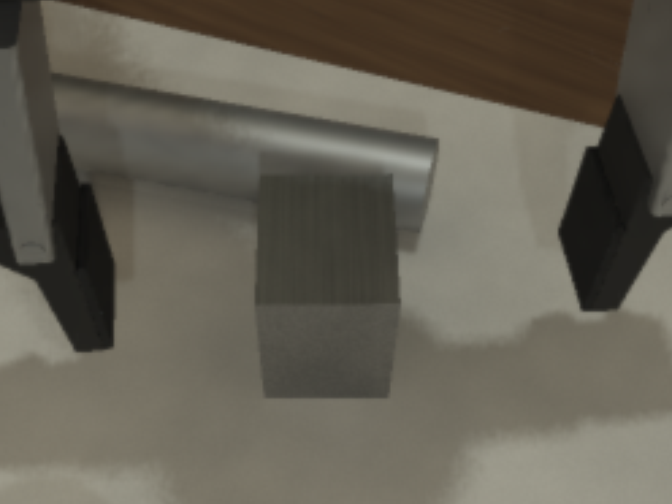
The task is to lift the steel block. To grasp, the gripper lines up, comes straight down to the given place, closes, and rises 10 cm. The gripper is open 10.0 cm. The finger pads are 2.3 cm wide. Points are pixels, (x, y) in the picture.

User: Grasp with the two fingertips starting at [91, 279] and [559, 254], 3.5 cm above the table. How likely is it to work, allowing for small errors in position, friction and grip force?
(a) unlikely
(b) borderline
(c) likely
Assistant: b
